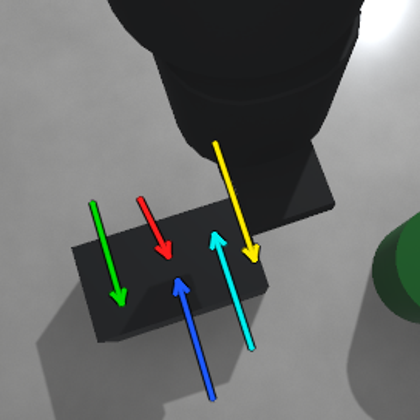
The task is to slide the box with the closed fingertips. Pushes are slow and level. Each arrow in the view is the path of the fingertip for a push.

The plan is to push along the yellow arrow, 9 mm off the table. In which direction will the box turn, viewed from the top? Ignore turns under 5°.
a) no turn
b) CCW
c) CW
c
